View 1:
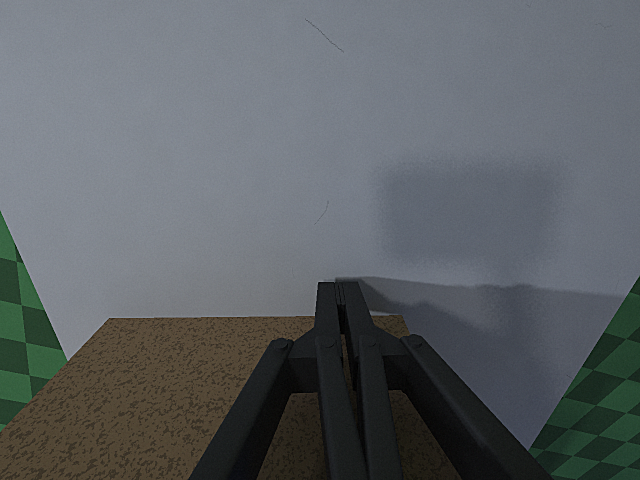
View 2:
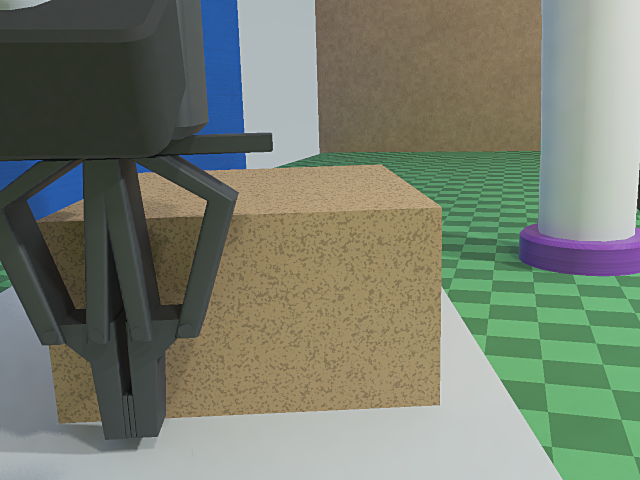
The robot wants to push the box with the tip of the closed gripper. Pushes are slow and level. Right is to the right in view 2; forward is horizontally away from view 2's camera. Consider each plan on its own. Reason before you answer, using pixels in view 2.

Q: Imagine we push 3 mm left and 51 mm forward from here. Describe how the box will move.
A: Center of mass: (257, 264)
Path: (136, 426) to (162, 367)
Looking along the push, its line passes 41 mm left of the center of mass.
Pushing on the left turns it clockwise.
Answer: It slides, and turns clockwise by about 5° (seen from above).

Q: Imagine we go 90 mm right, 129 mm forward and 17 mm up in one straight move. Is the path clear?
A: Path of the gripper's tip: (136, 426) to (364, 275)
Height above the table: 6 mm to 23 mm
After 6 mm, a finger hits the box at (211, 302).
Answer: No

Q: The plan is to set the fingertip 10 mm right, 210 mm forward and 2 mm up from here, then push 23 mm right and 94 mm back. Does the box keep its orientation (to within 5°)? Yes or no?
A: Center of mass: (257, 264)
Path: (238, 268) to (259, 312)
Looking along the push, its line passes 2 mm left of the center of mass.
That leaves almost no lever to turn it.
Answer: Yes

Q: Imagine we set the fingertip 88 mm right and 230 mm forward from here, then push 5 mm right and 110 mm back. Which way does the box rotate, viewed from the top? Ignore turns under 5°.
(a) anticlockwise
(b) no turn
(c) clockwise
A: Center of mass: (257, 264)
Path: (351, 260) to (370, 310)
Looking along the push, its line passes 58 mm left of the center of mass.
Pushing on the left turns it clockwise.
Answer: c

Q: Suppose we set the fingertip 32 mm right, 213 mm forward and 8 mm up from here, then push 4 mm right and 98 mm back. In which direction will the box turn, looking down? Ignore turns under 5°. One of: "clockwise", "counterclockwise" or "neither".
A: Center of mass: (257, 264)
Path: (270, 257) to (264, 302)
Looking along the push, its line passes 1 mm left of the center of mass.
That leaves almost no lever to turn it.
Answer: neither
